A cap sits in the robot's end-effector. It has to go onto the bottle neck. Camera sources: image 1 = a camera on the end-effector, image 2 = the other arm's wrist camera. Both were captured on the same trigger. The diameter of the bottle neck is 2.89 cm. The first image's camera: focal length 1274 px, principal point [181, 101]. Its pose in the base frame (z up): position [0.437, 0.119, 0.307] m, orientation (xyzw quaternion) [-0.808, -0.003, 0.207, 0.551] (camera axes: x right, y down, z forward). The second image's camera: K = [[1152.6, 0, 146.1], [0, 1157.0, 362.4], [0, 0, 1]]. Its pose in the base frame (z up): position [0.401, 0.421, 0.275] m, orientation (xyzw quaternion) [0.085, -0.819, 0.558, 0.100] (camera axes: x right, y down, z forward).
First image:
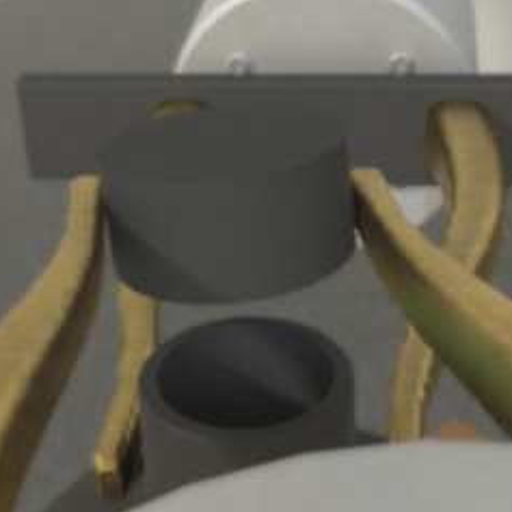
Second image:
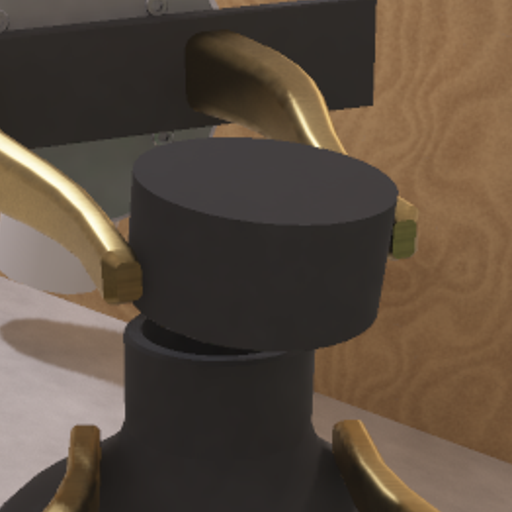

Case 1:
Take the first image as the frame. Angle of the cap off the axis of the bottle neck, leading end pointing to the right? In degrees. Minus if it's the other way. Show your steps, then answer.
Leading end at [234, 252]
10 mm back along its center line: [226, 185]
If it were straight, that would be at [230, 188]
The difference has a component of 3.6 px to the left
At about 7.27 px/mm, that's 3.6 / 7.27 = 0.5 mm
Its rear end leans asin(0.5 / 10) = 3° that way, so its leading end points to the right
Final answer: 3
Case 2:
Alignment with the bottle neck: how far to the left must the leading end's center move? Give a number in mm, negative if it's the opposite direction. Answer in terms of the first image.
-0.3
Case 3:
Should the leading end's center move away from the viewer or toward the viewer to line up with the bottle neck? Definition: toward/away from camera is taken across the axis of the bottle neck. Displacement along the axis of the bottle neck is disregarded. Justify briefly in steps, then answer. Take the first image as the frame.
The first image: leading end at [234, 252], bottle neck at [244, 373]
The second image: leading end at [251, 294], bottle neck at [219, 328]
Let g be the gap along the axis, d the offset away from the first image's camera, and s the offset to the right in the first image
s ≈ -0.3 mm
In the first image it looks 16.6 mm out along the axis: 0.82 g + 0.57 d = 16.6
In the second image it looks 4.5 mm out along the axis: 0.94 g - 0.32 d - 0.09 s = 4.5
Solving: g = 9.8 mm, d = 15.0 mm
Final answer: Toward
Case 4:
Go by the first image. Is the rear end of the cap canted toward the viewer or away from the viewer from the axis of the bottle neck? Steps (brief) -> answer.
Leading end at [234, 252]
10 mm back along its center line: [226, 185]
If it were straight, that would be at [230, 188]
The difference has a component of 4.1 px away from the viewer
At about 3.27 px/mm, that's 4.1 / 3.27 = 1.3 mm
Its rear end leans asin(1.3 / 10) = 7° that way, so its leading end points toward the viewer
Final answer: Away
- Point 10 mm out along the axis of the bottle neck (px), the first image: [240, 308]
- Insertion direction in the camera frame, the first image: [0.08, 0.92, 0.39]
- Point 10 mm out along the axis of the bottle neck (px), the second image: [220, 263]
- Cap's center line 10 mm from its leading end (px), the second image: [259, 225]
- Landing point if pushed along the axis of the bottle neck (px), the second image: [249, 363]
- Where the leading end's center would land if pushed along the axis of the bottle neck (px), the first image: [238, 312]
